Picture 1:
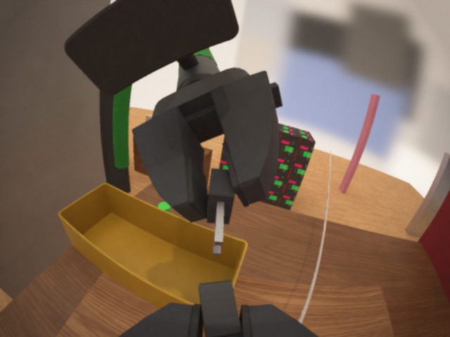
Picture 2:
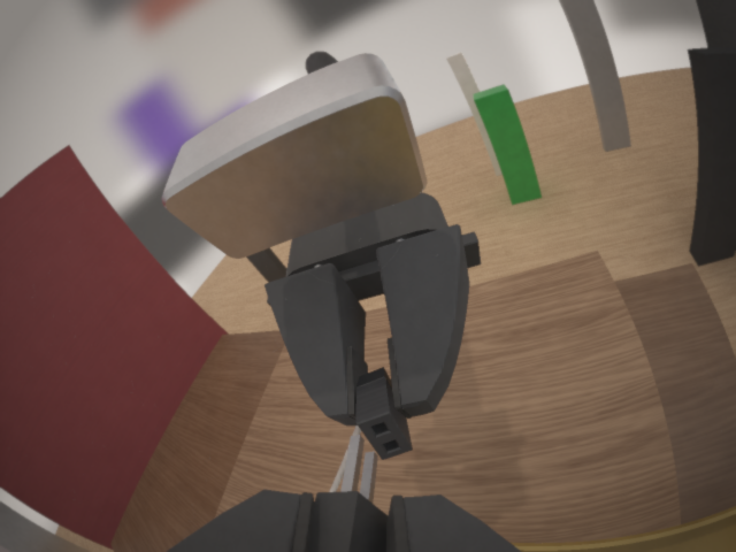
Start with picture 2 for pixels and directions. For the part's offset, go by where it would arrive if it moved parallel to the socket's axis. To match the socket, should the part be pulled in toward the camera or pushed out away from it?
Pushed out

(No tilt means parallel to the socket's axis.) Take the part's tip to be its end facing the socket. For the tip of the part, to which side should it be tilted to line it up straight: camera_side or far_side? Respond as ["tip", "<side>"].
["tip", "far_side"]

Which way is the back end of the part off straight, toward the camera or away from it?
Away from the camera, by 12°.

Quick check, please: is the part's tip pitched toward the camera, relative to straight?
Yes

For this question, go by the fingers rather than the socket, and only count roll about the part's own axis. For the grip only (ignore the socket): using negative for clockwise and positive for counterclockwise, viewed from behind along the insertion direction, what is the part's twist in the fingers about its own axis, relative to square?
27°

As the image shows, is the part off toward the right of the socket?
No

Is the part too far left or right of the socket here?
left

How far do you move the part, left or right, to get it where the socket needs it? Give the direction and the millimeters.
5.5 mm right

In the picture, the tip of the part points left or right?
right

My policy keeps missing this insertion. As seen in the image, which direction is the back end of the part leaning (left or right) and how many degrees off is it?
Left, 8 degrees

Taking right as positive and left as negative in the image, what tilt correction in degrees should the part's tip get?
-8°
